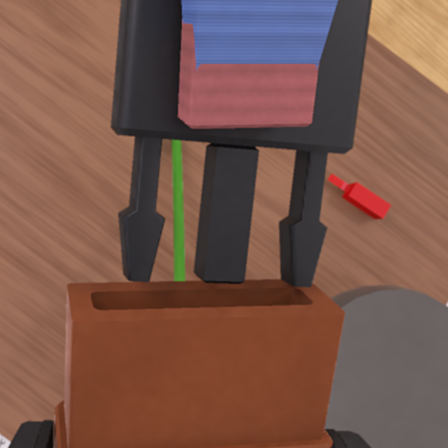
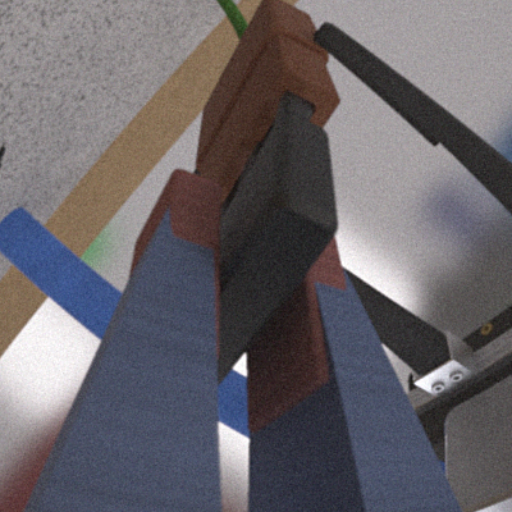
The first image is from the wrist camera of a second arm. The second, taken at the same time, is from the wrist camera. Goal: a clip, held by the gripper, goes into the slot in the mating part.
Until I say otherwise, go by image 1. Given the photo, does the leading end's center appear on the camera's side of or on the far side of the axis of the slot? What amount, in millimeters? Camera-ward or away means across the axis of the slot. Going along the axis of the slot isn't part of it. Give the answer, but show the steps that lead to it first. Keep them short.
Image 1: leading end at (218, 280), slot at (202, 298)
Image 2: leading end at (262, 158), slot at (262, 166)
Let g be the gap along the axis, d the offset away from image 1's camera, and s the offset to the right in image 1
s ≈ 2.0 mm
In image 1 it looks 2.9 mm out along the axis: 0.91 g + 0.42 d - 0.01 s = 2.9
In image 2 it looks -1.5 mm out along the axis: 0.56 g - 0.65 d - 0.52 s = -1.5
Solving: g = 2.1 mm, d = 2.5 mm
So: 2.5 mm to the far side

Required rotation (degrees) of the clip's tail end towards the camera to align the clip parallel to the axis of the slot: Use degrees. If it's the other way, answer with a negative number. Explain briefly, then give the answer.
If it were straight, the clip would be seen about 67° from end-on
It's seen about 77° from end-on
Its tail end leans 77 - 67 = 10° away from the camera, so its leading end points towards the camera
So: 10

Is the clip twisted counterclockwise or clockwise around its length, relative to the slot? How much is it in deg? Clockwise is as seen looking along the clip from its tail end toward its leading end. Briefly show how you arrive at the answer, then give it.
Across its leading end, its midline runs from (125, 277) to (305, 283)
Matched to the slot, that would run from (124, 276) to (306, 283)
So it's rolled about 2° counterclockwise
So: 2 degrees counterclockwise

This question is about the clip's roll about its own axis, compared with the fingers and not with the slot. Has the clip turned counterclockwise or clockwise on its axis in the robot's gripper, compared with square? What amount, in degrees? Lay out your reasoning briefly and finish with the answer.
Across its leading end, its midline runs from (125, 277) to (305, 283)
Square in the fingers, that would run from (125, 276) to (306, 283)
So it's rolled about 1° counterclockwise
So: 1 degree counterclockwise

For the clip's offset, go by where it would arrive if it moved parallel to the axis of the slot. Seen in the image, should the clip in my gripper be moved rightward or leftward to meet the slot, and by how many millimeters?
Leftward, 2.0 mm

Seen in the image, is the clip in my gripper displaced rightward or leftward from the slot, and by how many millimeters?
Rightward, 2.0 mm
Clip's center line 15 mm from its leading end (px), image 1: (228, 181)
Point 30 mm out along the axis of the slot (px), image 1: (222, 92)
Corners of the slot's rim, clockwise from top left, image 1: (89, 291), (298, 287), (316, 304), (93, 310)
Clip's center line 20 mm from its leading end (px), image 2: (251, 214)
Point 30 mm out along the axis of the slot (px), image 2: (270, 278)
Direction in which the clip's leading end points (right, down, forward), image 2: [0.12, -0.40, 0.91]
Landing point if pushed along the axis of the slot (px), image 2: (261, 152)
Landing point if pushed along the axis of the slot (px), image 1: (216, 292)

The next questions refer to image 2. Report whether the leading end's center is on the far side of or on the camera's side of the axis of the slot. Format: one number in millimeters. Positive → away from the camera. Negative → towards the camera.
-3.2

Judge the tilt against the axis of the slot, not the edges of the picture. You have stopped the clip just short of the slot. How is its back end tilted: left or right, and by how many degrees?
Left, 6°

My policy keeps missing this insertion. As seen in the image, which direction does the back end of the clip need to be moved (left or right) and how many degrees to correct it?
Right, 6 degrees
